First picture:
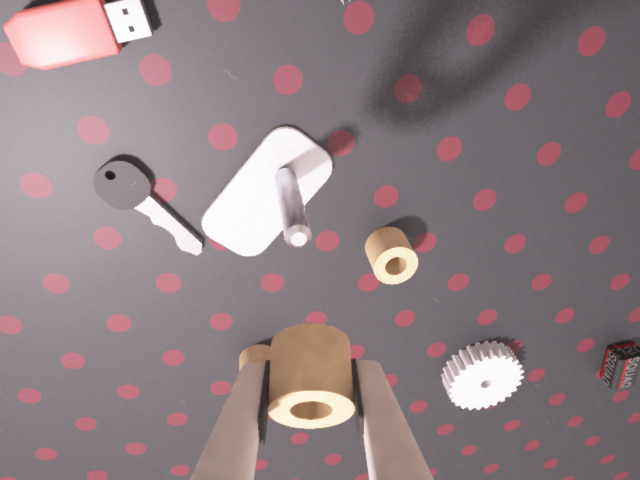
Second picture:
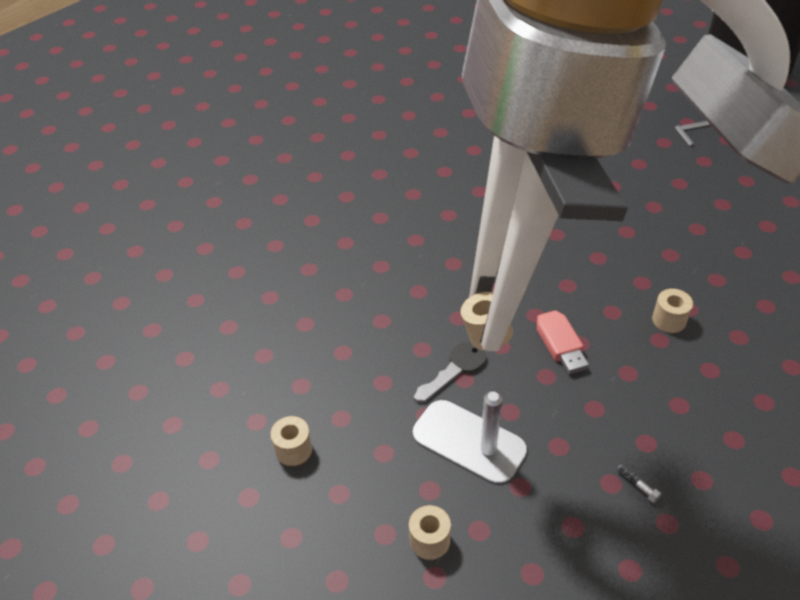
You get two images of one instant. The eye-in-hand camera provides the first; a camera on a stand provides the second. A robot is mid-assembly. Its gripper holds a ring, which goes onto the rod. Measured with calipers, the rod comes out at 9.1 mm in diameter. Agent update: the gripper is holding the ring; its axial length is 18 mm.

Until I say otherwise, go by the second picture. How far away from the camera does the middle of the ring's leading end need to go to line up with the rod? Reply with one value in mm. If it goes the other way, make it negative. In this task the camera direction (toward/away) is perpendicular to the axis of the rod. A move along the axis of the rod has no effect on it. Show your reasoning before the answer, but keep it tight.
The second picture: leading end at (491, 334), rod at (493, 396)
The first picture: leading end at (310, 344), rod at (298, 239)
Let g be the gap along the axis, d the offset away from the second picture's camera, and s the offset to the right in the second picture
s ≈ -3.3 mm
In the second picture it looks 27.8 mm out along the axis: 0.59 g + 0.81 d + 0.01 s = 27.8
In the first picture it looks 26.7 mm out along the axis: 0.54 g - 0.35 d - 0.76 s = 26.7
Solving: g = 45.6 mm, d = 1.2 mm
Answer: -1.2
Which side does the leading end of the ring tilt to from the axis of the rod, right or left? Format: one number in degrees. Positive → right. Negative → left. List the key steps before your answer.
Leading end at (491, 334)
10 mm back along its center line: (486, 319)
If it were straight, that would be at (492, 320)
The difference has a component of 6.0 px left
At about 2.24 px/mm, that's 6.0 / 2.24 = 2.7 mm
Its back end leans asin(2.7 / 10) = 16° that way, so its leading end points right
Answer: 16
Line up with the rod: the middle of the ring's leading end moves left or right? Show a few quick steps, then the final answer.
Leading end at (491, 334), rod at (493, 396)
Gap along the axis ≈ 45.4 mm
Pushed straight on, it lands at (486, 393)
Its miss has a component of 6.8 px left
Scale that way ≈ 2.03 px/mm
Offset = 6.8 / 2.03 = 3.3 mm
Answer: Right
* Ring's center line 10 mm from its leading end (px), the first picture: (311, 380)
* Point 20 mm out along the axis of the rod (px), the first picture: (306, 275)
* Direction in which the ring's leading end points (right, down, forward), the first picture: [-0.02, -0.73, 0.68]
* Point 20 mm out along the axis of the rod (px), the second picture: (495, 371)
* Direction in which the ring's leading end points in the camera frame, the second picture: [0.29, 0.71, 0.64]
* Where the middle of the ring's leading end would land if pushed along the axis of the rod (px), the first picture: (292, 247)
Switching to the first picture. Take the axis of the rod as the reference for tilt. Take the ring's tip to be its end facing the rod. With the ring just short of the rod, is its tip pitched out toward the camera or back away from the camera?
Out toward the camera
